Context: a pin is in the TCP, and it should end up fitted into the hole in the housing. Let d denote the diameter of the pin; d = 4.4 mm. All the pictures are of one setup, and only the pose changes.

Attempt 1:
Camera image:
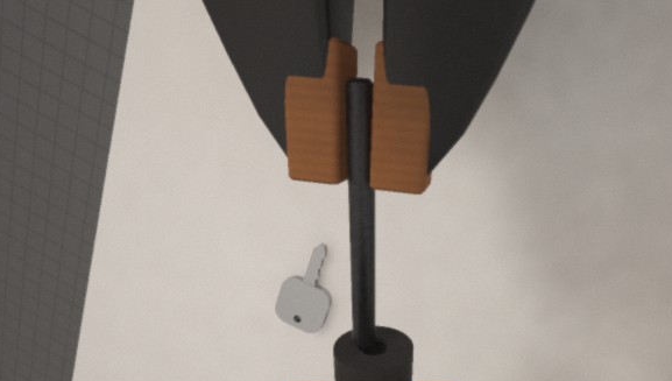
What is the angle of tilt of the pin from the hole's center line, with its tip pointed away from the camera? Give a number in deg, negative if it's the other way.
0
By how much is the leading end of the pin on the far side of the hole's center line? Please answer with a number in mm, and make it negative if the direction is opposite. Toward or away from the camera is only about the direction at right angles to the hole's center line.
+0.7
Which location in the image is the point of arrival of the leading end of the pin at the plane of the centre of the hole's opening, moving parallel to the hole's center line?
(364, 344)

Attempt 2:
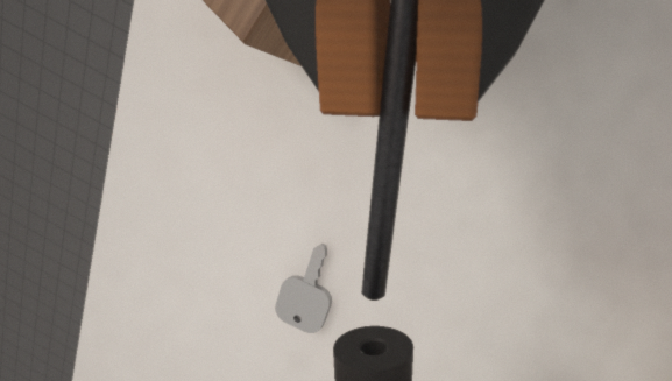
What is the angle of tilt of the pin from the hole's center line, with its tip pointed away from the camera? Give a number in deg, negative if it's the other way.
+2
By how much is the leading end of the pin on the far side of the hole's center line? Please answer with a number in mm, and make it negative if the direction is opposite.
0.0
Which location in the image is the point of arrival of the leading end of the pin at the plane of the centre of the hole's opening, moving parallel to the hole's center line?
(373, 346)

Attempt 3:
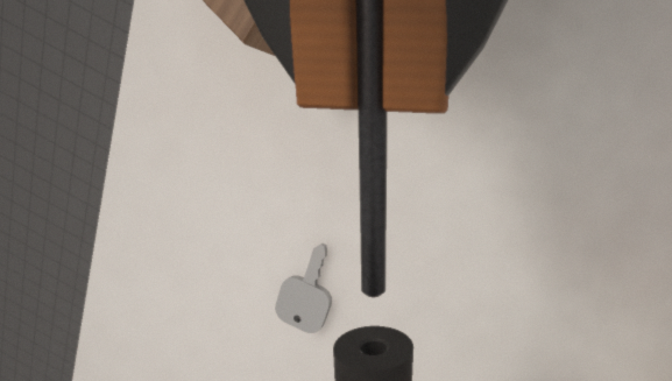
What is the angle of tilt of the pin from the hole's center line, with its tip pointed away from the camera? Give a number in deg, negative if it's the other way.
0
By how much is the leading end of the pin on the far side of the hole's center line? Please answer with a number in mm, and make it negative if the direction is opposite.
0.0
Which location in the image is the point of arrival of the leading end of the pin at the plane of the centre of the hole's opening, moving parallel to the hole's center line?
(373, 346)

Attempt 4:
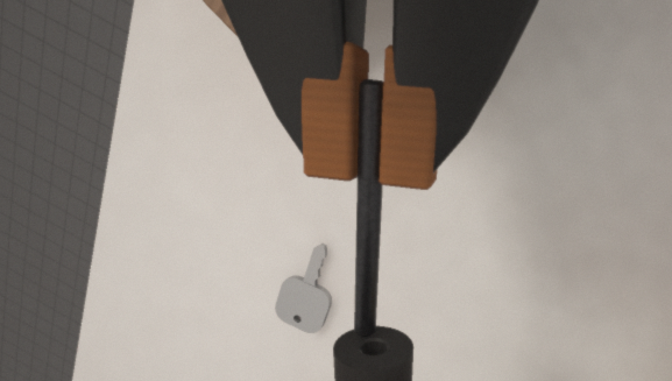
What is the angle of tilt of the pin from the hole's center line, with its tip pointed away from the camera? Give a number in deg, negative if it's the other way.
+1
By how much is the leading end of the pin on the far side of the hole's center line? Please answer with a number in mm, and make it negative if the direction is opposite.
+4.6
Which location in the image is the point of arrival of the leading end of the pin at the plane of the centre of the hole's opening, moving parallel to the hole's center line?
(364, 333)

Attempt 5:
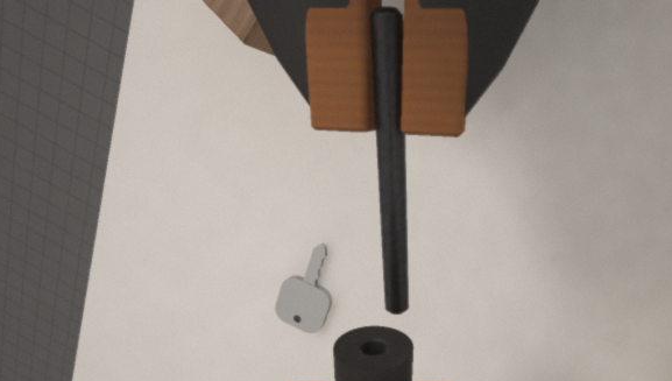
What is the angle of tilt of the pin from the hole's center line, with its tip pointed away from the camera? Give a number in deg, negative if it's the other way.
+2
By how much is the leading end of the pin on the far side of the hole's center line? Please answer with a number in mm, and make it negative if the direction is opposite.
-1.0
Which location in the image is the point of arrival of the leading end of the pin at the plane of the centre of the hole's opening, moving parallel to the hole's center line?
(396, 349)

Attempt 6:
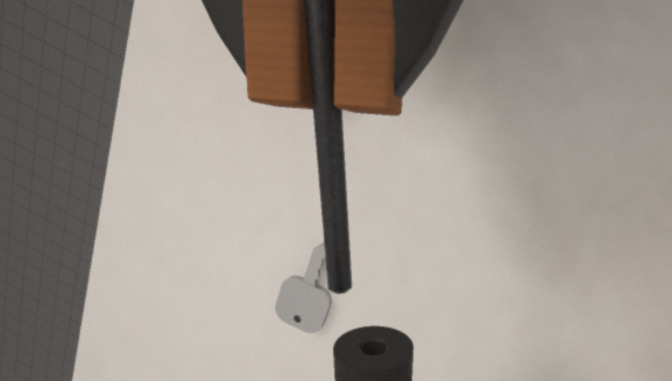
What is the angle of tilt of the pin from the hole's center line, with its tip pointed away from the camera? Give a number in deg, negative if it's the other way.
-2
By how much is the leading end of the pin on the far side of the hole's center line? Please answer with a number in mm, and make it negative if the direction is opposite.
+1.8
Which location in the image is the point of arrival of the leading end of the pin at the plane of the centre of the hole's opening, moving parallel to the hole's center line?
(342, 342)

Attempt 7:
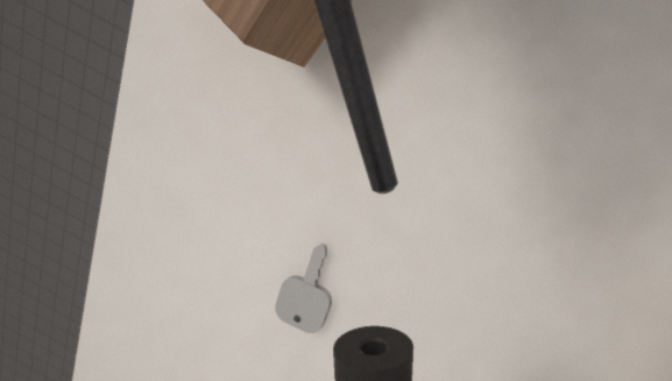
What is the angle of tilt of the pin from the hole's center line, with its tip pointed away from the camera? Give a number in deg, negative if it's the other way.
+11
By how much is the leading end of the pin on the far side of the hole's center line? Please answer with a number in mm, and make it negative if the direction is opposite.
-0.4
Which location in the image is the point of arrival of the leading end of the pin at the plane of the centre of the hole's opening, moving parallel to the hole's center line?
(384, 347)

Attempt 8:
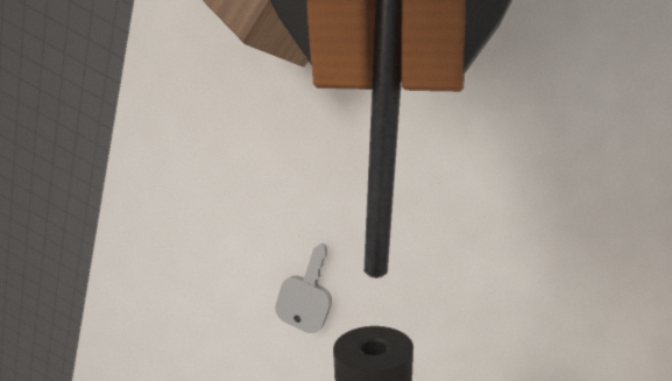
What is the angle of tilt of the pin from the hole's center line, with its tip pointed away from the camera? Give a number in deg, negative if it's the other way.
-1
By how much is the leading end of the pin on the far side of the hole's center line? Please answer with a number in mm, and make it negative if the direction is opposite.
+1.4
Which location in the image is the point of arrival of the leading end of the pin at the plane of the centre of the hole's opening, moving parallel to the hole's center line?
(375, 342)
